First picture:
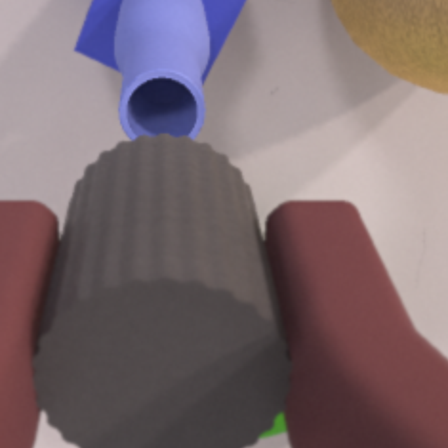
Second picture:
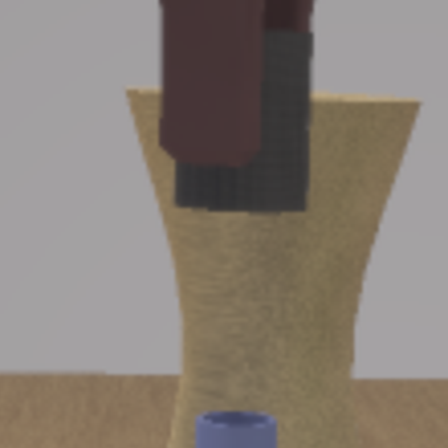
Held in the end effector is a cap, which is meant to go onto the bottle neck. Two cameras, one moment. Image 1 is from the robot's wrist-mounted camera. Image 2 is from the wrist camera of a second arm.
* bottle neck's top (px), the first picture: (162, 112)
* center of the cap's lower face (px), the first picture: (162, 222)
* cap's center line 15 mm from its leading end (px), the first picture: (162, 317)
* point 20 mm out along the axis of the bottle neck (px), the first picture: (162, 181)
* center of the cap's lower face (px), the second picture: (240, 206)
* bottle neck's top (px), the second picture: (236, 418)
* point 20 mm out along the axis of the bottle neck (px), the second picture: (239, 272)
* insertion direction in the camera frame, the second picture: [-0.04, 0.97, 0.25]
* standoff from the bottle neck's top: 28.7 mm
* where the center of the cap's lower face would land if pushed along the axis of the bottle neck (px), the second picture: (236, 418)
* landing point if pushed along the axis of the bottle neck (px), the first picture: (162, 112)
